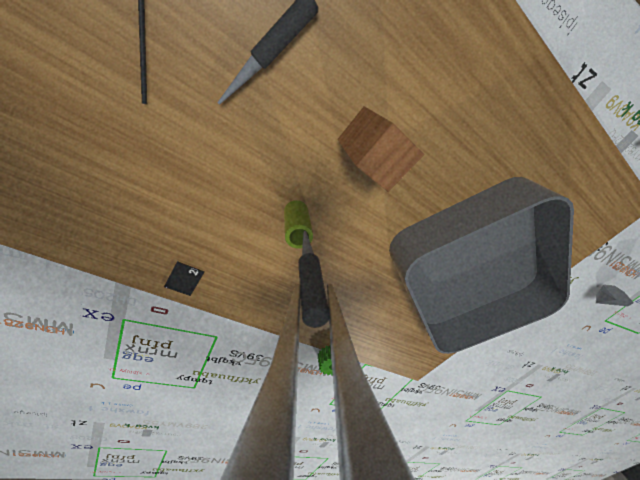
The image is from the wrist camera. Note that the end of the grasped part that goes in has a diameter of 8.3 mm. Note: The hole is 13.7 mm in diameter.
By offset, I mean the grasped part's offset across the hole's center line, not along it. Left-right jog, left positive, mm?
4.3 mm
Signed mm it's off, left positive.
-4.3 mm
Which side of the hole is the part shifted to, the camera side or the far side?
The camera side, 8.1 mm.
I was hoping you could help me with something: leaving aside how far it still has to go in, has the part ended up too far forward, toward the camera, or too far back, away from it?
forward
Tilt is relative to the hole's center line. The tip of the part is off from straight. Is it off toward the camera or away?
away
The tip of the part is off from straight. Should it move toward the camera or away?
toward
